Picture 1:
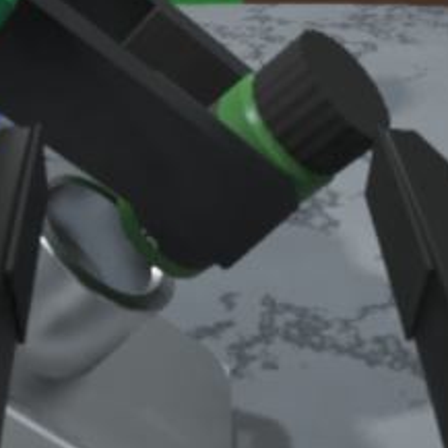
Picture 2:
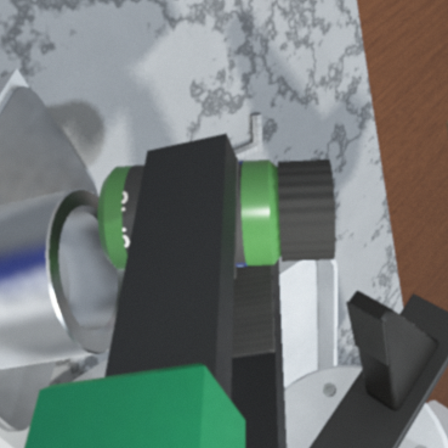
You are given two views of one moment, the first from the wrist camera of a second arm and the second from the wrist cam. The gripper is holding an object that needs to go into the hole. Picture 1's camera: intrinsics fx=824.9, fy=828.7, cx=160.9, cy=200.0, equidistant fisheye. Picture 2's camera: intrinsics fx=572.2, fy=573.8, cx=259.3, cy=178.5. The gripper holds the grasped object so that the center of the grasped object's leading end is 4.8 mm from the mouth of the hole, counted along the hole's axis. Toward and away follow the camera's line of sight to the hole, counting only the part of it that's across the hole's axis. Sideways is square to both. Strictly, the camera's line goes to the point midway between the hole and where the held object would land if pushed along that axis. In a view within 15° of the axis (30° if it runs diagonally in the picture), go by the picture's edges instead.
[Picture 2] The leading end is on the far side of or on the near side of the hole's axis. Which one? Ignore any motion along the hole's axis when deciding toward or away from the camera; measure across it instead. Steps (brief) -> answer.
Picture 2: leading end at (112, 218), hole at (95, 268)
Picture 1: leading end at (159, 230), hole at (104, 232)
Let g be the gap along the axis, d the offset away from picture 2's camera, and s the offset downward in picture 2
s ≈ -10.9 mm
In picture 2 it looks 5.6 mm out along the axis: 0.88 g + 0.47 d + 0.02 s = 5.6
In picture 1 it looks 7.6 mm across the axis (down is positive): 0.91 d - 0.42 s = 7.6
Solving: g = 4.8 mm, d = 3.3 mm
So: far side
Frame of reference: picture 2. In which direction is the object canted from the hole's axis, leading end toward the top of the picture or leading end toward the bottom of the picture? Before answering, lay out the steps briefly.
Leading end at (112, 218)
50 mm back along its center line: (323, 209)
If it were straight, that would be at (318, 176)
The difference has a component of 32.9 px toward the bottom of the picture
At about 4.41 px/mm, that's 32.9 / 4.41 = 7.5 mm
Its tail end leans asin(7.5 / 50) = 9° that way, so its leading end points toward the top of the picture
So: up
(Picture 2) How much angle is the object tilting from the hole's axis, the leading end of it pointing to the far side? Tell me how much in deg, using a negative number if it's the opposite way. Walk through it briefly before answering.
If it were straight, the object would be seen about 65° from end-on
It's seen about 73° from end-on
Its tail end leans 73 - 65 = 8° to the far side, so its leading end points to the near side
So: -8
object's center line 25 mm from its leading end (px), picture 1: (242, 165)
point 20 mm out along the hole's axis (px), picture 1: (170, 167)
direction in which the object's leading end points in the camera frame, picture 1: [-0.63, 0.51, 0.59]
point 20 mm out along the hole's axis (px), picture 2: (175, 253)
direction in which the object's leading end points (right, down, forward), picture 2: [-1.00, 0.04, 0.05]
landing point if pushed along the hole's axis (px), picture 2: (93, 221)
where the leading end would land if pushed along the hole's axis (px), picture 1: (144, 244)
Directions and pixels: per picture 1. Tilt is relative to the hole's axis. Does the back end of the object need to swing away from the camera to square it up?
Yes
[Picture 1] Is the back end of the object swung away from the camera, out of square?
No
